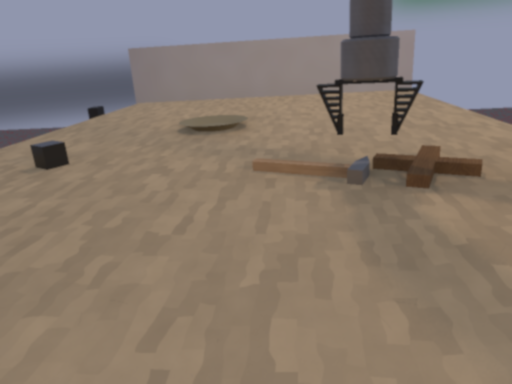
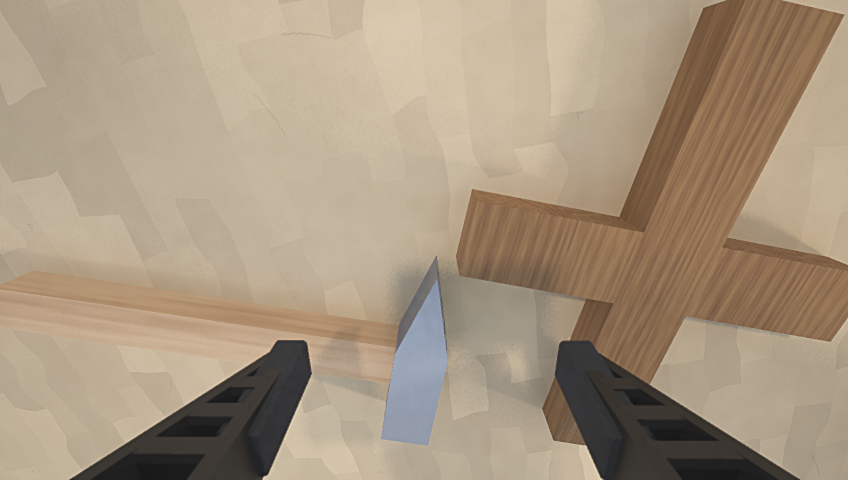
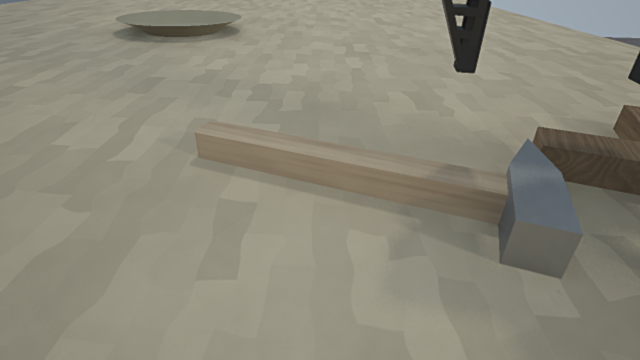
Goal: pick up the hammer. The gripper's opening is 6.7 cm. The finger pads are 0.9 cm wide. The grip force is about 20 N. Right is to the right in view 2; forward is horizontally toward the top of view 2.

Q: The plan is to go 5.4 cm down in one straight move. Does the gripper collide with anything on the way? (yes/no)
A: yes
